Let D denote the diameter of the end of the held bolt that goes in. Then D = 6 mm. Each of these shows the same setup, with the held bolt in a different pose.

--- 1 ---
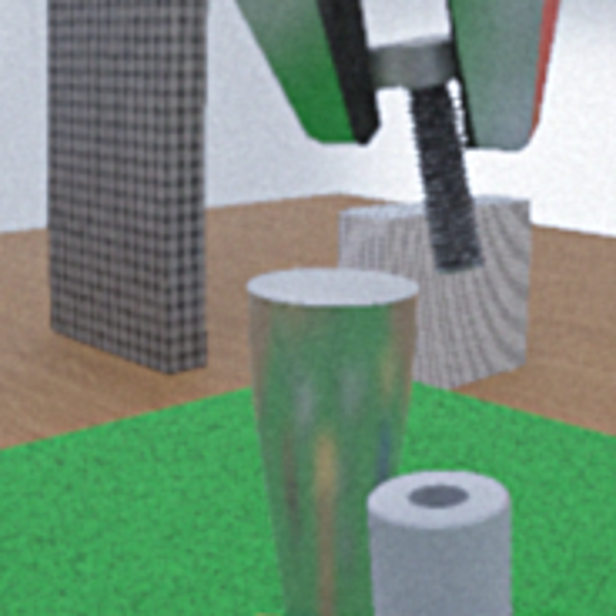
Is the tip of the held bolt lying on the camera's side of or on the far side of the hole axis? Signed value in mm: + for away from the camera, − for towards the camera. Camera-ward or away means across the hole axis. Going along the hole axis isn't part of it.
-1.1
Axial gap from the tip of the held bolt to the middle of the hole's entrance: 27.0 mm

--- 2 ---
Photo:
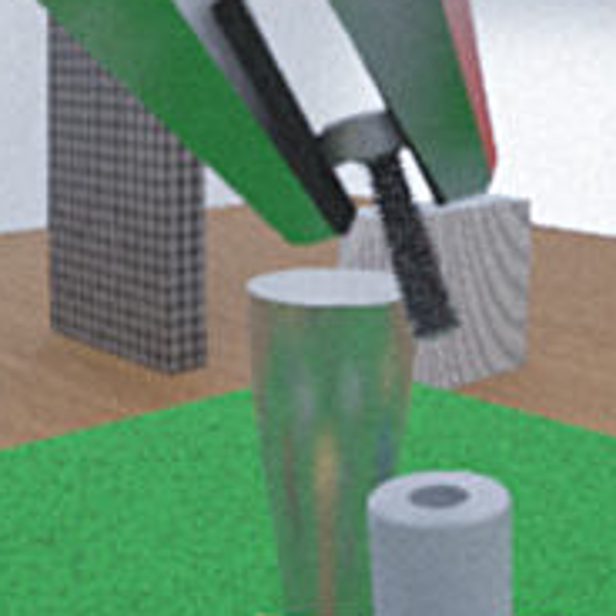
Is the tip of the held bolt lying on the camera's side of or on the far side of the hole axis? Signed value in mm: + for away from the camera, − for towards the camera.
-2.5
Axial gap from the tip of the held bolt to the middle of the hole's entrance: 20.0 mm

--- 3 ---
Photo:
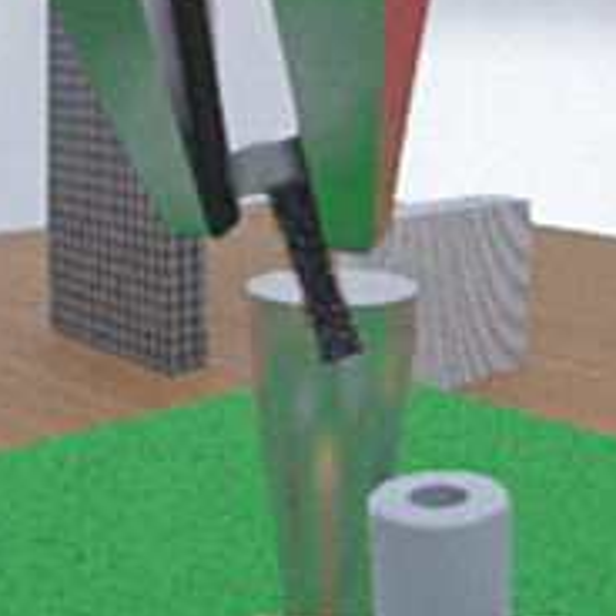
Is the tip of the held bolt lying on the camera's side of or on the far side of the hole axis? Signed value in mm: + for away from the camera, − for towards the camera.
-2.1
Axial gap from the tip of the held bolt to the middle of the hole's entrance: 17.4 mm

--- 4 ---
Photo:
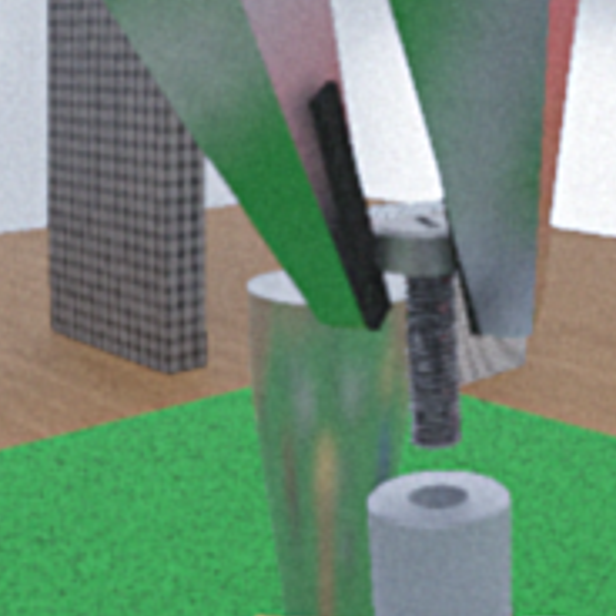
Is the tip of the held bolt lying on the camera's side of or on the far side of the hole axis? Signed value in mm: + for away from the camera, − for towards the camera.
0.0
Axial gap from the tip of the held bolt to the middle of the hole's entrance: 6.8 mm
